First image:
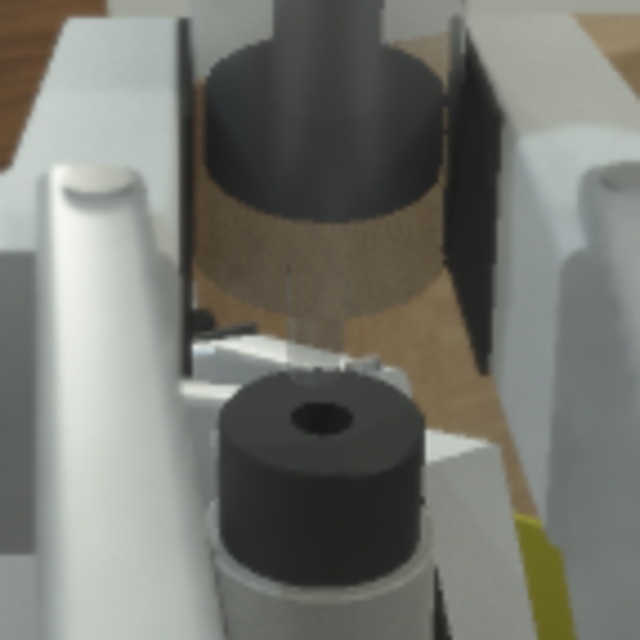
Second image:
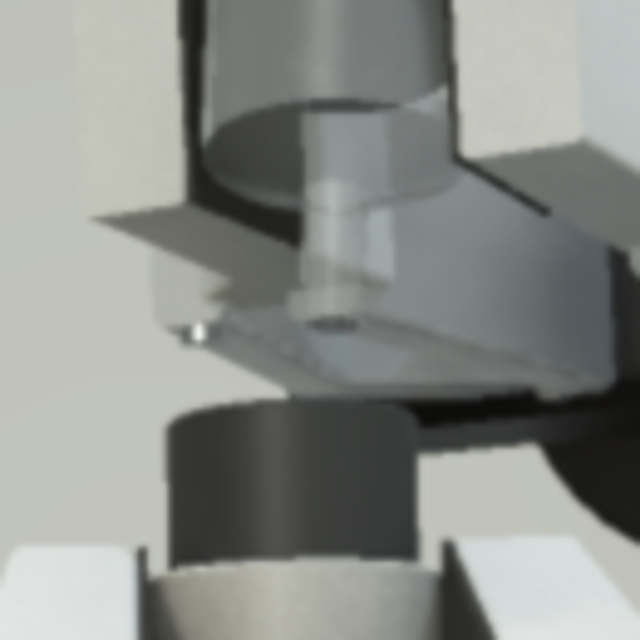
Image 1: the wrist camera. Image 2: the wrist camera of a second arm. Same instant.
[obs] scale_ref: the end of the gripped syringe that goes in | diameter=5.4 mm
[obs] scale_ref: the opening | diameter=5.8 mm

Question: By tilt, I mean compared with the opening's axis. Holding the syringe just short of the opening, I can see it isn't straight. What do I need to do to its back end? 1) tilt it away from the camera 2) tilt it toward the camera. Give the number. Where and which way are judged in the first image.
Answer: 1
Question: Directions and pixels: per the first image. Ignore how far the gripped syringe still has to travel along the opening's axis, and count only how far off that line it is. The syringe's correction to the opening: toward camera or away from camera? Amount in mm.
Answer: Away from camera, 6.1 mm.
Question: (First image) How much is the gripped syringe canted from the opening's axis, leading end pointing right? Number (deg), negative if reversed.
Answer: -1
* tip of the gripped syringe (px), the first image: (314, 372)
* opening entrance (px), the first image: (321, 418)
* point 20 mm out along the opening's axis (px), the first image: (326, 222)
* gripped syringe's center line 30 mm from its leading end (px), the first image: (325, 75)
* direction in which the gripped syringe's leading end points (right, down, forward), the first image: [0.00, 0.85, 0.52]
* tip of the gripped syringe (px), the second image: (332, 324)
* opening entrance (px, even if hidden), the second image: (290, 420)
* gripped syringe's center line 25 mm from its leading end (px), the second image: (340, 31)
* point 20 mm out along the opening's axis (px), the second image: (283, 162)
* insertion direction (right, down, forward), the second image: [0.02, 1.00, -0.08]
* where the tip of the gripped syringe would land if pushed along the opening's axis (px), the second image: (335, 430)
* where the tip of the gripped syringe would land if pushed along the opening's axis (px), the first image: (312, 454)
